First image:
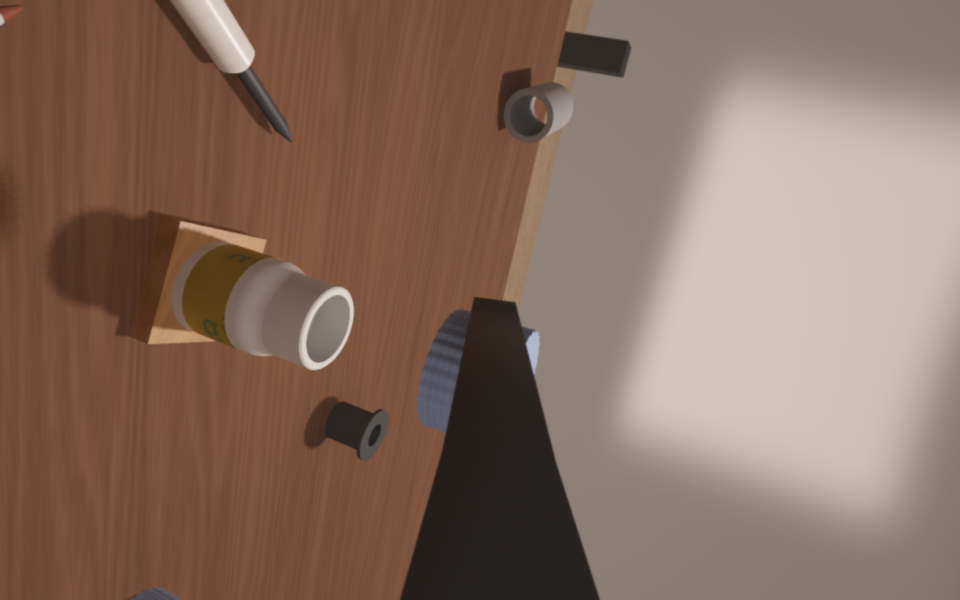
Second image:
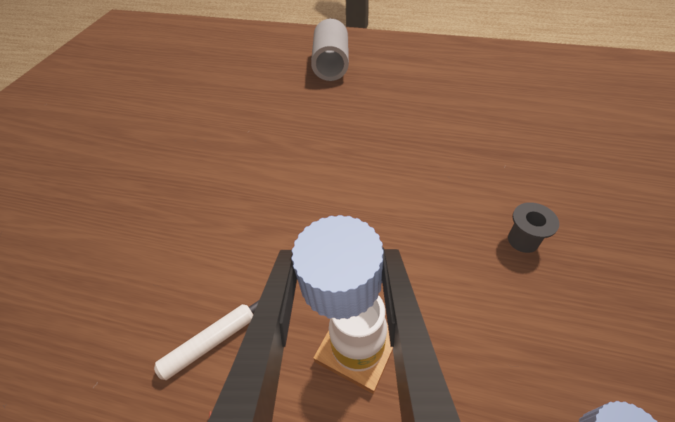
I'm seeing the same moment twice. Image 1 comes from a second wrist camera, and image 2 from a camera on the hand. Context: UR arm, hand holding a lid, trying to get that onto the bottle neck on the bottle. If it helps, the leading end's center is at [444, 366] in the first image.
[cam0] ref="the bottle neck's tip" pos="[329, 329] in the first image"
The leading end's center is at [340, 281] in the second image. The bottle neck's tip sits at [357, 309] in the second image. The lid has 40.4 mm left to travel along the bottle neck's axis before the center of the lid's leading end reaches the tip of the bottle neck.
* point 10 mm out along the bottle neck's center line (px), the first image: [358, 339]
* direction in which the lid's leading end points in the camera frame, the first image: [-0.92, -0.26, 0.29]
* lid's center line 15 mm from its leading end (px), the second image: [338, 259]
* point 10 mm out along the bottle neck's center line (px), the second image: [357, 300]
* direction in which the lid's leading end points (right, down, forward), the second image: [0.07, 0.64, 0.76]
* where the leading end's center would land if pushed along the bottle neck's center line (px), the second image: [343, 323]
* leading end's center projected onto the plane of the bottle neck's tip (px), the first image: [314, 320]

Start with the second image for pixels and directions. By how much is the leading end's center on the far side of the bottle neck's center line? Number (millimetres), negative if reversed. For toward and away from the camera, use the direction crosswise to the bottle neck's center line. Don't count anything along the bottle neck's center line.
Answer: -6.5

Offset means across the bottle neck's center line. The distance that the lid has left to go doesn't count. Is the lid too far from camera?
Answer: No

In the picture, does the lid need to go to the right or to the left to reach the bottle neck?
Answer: It needs to go to the right.

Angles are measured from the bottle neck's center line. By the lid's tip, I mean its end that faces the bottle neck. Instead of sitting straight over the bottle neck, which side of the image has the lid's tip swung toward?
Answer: Right
